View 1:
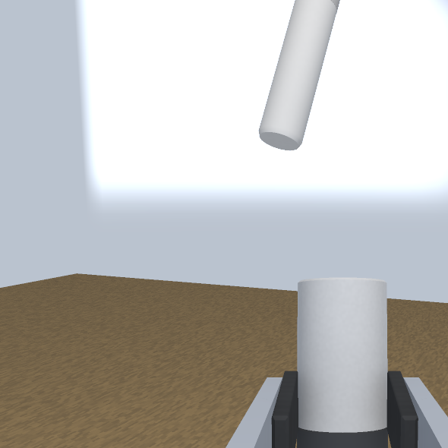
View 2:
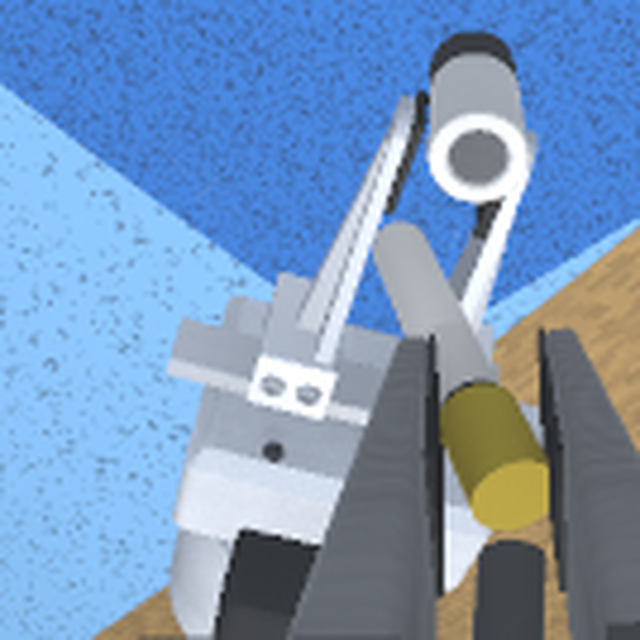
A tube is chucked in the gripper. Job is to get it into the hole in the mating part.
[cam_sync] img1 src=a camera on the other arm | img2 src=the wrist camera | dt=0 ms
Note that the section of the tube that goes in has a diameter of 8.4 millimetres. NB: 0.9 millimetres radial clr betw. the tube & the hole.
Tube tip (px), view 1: (279, 141)
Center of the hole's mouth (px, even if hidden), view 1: (342, 281)
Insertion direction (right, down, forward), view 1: [0.00, 1.00, -0.10]
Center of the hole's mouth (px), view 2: (478, 158)
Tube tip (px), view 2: (397, 244)
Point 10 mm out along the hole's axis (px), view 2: (480, 186)
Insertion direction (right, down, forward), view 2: [0.00, -0.41, 0.91]
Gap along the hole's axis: 25.7 mm
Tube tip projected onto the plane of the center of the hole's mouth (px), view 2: (402, 167)
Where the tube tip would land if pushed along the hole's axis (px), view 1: (277, 278)
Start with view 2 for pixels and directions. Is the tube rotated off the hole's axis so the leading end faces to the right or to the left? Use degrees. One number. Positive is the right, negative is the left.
-14
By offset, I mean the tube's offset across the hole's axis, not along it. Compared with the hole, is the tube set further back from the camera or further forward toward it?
Further back
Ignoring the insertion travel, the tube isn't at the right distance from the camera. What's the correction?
Bring it closer to the camera.
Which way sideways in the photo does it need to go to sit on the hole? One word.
right
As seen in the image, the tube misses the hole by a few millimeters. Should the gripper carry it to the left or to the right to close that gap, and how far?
To the right, 12.8 mm
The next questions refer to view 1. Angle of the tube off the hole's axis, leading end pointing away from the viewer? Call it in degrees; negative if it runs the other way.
-5
